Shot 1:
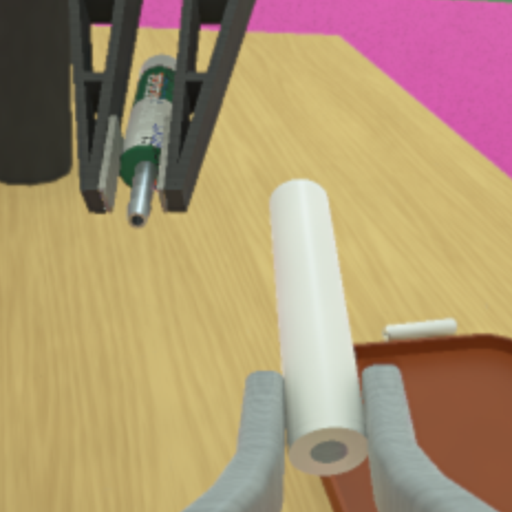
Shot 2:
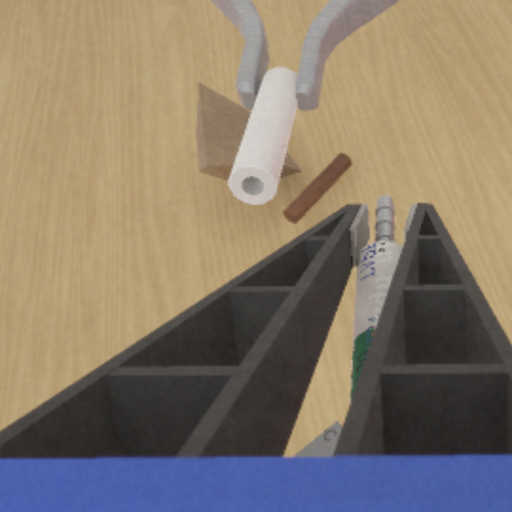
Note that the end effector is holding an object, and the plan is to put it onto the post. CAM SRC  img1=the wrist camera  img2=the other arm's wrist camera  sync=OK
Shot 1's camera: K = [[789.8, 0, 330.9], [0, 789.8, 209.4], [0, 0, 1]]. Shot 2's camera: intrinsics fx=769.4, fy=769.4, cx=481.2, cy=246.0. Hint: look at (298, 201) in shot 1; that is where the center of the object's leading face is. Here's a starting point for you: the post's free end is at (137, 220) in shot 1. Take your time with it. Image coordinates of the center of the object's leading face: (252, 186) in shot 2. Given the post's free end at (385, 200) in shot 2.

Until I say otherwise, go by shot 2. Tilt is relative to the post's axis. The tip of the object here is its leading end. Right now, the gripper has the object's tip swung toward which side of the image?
Left

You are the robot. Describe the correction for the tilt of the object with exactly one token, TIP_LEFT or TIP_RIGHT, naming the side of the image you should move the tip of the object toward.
TIP_RIGHT

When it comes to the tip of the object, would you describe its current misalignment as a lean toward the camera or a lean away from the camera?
Toward

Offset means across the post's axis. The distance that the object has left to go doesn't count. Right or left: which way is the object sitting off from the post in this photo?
left

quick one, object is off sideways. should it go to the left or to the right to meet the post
to the right
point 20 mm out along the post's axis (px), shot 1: (124, 291)
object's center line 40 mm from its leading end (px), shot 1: (321, 387)
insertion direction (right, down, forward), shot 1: [-0.11, -0.53, 0.84]
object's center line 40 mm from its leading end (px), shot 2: (277, 101)
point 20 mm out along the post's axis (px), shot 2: (386, 145)
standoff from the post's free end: 2.6 mm
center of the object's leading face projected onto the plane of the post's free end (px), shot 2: (251, 193)
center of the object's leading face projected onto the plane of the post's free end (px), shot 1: (297, 194)
